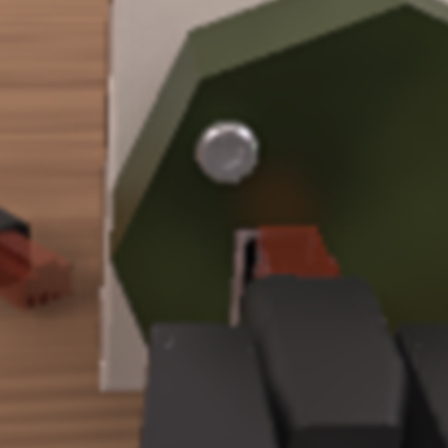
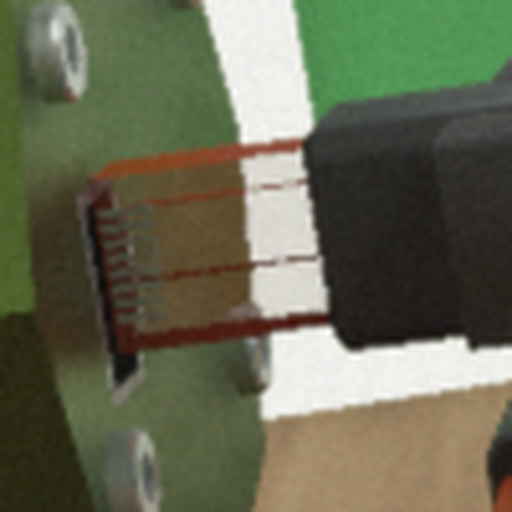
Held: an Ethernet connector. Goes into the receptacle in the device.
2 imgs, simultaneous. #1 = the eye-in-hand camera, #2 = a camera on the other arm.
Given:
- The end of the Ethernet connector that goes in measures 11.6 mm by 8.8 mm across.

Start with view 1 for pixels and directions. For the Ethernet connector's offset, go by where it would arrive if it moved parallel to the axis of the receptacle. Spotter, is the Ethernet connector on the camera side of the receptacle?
Yes
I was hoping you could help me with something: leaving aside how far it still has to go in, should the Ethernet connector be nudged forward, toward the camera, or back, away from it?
back
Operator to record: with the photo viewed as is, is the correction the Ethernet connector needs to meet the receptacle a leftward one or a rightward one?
Leftward
